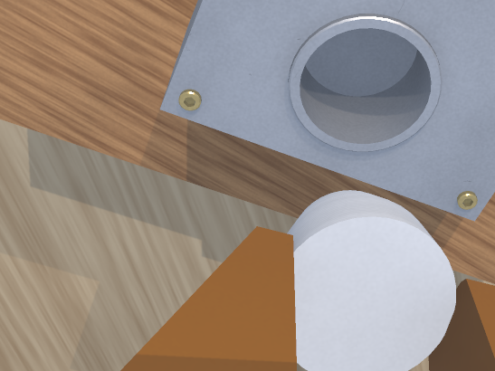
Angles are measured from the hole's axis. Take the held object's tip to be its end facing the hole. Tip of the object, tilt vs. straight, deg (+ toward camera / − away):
-14°
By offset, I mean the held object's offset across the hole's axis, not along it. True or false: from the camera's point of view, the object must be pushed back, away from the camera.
False
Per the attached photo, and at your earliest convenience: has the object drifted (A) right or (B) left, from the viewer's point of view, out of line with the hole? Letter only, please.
B
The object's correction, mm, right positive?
7 mm
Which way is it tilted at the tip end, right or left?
left
